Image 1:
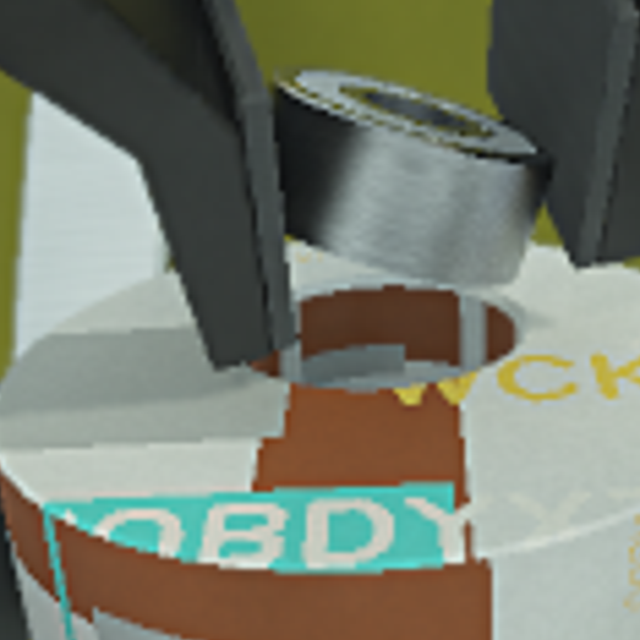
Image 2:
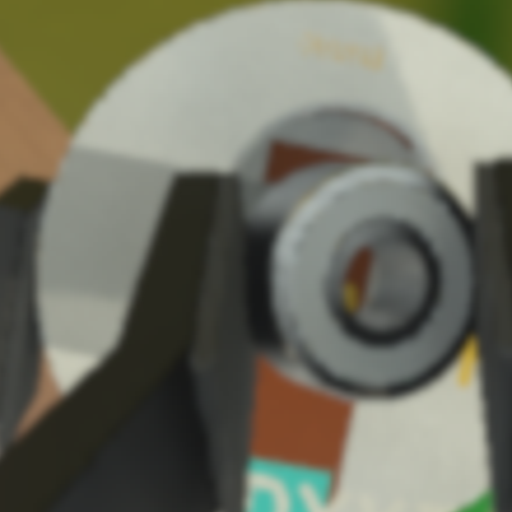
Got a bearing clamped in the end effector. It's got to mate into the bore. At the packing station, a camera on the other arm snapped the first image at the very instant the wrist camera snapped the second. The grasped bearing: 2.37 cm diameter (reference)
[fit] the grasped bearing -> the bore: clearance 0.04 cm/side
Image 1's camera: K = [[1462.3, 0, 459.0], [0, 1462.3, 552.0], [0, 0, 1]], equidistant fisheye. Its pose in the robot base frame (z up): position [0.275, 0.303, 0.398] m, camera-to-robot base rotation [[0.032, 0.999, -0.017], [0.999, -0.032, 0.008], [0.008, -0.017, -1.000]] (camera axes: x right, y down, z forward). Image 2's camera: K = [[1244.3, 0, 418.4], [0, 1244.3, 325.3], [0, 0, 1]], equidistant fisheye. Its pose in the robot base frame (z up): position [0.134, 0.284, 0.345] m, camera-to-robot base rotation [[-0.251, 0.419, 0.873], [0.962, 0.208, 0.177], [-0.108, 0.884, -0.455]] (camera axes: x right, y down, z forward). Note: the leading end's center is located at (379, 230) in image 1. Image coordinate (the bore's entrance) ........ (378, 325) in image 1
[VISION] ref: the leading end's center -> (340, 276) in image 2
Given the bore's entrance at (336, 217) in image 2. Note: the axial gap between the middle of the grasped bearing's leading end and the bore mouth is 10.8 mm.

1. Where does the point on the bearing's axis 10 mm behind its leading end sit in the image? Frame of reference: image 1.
(415, 114)
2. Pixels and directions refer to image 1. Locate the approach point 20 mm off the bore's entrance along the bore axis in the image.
(368, 104)
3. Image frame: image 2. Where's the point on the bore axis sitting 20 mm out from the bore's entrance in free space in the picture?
(355, 225)
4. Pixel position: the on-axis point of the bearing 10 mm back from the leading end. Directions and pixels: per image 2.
(383, 283)
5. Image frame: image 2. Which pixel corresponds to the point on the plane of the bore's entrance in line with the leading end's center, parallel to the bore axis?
(331, 268)
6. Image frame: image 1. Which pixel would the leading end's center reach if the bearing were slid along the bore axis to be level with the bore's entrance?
(384, 352)
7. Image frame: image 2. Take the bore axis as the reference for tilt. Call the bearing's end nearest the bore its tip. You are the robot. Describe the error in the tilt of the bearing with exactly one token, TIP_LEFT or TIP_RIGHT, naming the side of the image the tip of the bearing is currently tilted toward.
TIP_LEFT
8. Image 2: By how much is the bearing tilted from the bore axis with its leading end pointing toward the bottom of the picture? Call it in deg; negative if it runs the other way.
0
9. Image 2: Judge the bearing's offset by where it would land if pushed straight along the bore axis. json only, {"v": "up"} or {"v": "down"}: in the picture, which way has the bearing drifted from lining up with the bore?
{"v": "down"}
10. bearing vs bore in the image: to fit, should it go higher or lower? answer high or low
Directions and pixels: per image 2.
high
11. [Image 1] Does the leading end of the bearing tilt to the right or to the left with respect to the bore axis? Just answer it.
left
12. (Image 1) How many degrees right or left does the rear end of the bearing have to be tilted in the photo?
19° left.
